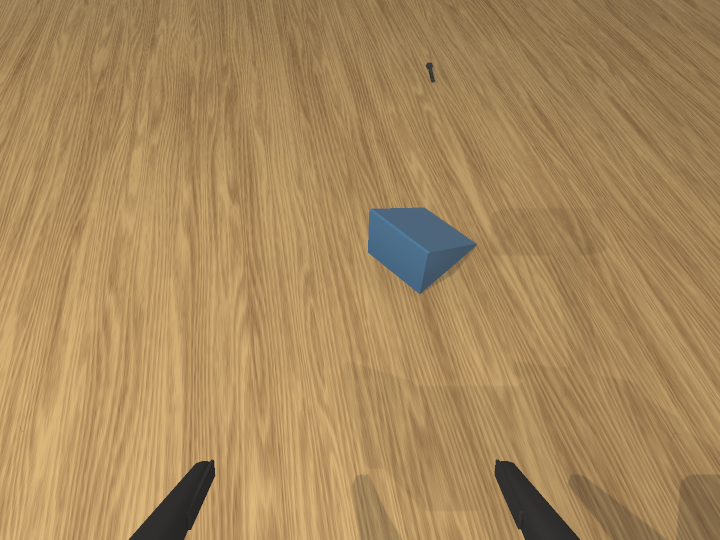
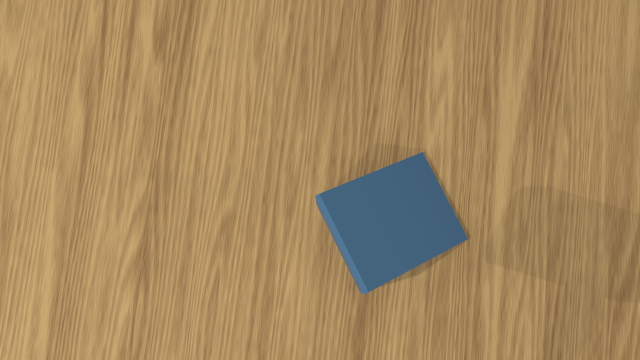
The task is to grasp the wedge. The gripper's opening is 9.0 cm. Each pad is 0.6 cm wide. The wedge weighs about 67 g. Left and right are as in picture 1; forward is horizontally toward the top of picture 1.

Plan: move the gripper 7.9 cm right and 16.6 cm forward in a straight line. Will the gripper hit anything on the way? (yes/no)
no
